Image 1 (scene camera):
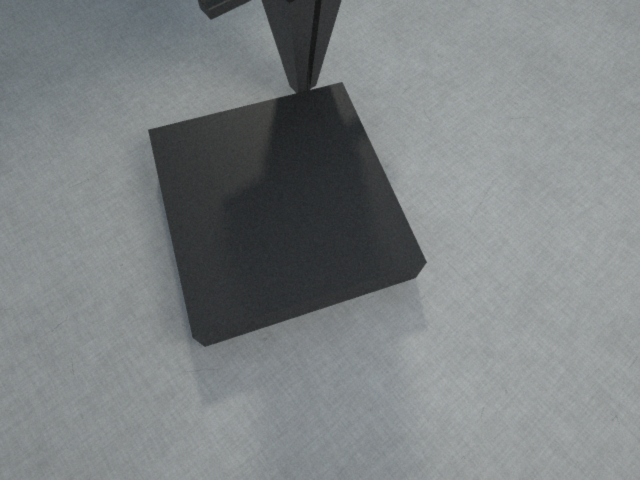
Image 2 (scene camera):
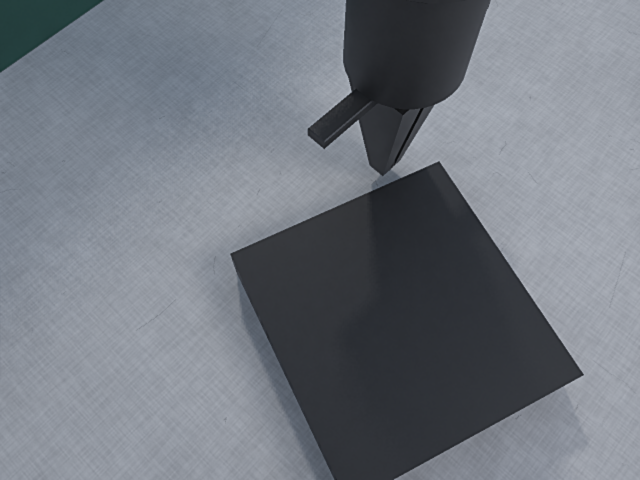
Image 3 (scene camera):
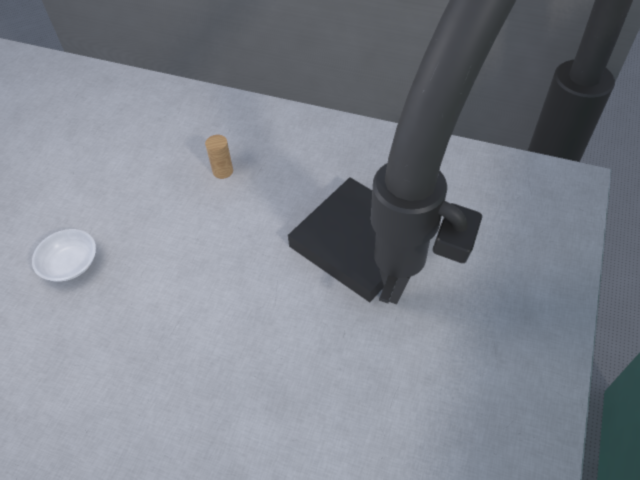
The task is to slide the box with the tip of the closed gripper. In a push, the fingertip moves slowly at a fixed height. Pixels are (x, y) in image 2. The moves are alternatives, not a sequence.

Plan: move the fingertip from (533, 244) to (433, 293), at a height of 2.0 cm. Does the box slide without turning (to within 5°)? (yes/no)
yes

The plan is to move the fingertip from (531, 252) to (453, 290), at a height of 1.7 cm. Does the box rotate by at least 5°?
No

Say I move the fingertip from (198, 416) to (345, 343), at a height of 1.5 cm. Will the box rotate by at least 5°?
No.

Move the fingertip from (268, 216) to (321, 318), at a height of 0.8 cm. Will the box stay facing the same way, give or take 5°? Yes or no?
No

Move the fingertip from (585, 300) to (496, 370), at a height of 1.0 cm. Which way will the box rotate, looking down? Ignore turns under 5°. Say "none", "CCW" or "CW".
CW

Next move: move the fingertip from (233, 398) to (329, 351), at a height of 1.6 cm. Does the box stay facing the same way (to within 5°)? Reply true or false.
true
